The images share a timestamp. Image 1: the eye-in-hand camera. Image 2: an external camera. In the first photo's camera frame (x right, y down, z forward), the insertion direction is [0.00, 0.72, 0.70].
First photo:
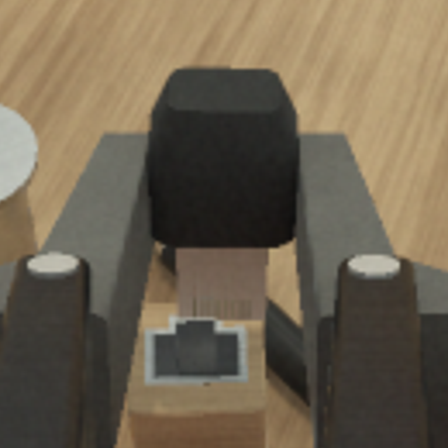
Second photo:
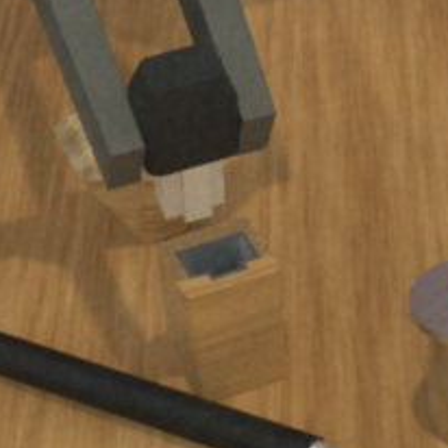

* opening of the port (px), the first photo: (196, 355)
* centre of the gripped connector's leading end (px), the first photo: (221, 303)
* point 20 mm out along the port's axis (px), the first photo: (191, 275)
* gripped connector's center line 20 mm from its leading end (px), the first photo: (223, 187)
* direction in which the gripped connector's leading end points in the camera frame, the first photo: [-0.02, 0.85, 0.52]
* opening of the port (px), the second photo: (217, 255)
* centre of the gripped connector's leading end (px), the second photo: (189, 199)
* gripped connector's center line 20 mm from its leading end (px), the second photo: (184, 126)
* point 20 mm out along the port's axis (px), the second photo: (207, 171)
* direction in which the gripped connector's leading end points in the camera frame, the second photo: [0.01, 0.63, 0.77]
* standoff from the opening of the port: 14.3 mm
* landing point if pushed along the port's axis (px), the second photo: (197, 258)
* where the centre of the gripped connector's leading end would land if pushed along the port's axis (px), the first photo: (223, 359)
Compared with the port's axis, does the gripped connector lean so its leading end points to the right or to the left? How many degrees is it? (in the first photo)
left, 2 degrees
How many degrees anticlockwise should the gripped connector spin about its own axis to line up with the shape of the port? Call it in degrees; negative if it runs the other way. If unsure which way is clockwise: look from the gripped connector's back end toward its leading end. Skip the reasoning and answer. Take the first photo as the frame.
2
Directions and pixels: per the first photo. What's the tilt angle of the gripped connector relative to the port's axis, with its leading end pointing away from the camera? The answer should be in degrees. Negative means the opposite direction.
-13
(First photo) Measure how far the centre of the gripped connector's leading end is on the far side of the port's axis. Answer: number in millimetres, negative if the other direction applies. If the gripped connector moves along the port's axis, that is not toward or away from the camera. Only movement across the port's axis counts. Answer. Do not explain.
-0.8
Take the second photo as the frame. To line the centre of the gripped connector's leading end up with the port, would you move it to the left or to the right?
right
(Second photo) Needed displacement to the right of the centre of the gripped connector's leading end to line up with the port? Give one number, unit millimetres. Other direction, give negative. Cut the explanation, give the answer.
3.9
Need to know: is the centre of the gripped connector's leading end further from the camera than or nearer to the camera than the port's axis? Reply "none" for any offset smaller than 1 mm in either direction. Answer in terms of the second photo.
none
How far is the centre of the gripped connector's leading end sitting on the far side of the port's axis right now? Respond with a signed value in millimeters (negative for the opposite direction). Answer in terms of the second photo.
-0.4
